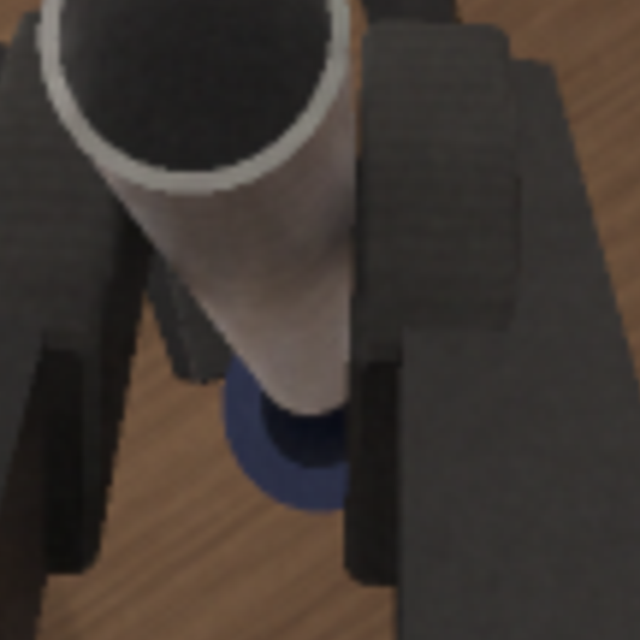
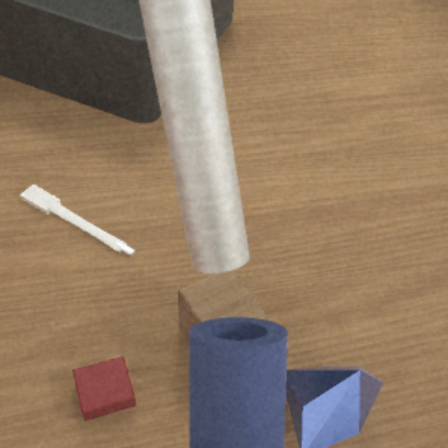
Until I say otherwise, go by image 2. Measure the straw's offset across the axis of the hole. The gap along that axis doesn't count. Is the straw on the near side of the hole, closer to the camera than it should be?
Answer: Yes

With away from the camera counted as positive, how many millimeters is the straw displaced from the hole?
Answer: -6.3 mm

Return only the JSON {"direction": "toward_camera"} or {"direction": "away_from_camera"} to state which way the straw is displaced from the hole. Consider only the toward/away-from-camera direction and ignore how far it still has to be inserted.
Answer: {"direction": "toward_camera"}

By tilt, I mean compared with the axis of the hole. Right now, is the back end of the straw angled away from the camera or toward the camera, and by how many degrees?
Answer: Toward the camera, 13 degrees

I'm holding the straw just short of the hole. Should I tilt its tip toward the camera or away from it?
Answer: Toward the camera.

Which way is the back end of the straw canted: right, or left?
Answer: It's canted left.

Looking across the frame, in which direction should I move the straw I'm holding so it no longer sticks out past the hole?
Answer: To the right.
